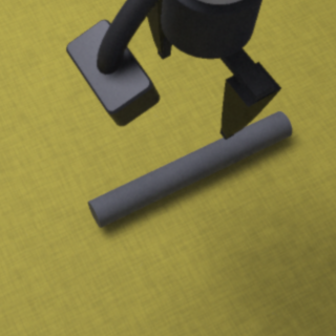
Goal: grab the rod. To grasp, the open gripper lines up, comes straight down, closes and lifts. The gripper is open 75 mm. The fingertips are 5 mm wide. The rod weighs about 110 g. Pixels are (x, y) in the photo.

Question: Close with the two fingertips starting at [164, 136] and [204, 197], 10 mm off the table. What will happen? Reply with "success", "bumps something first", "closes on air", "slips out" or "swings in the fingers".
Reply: success
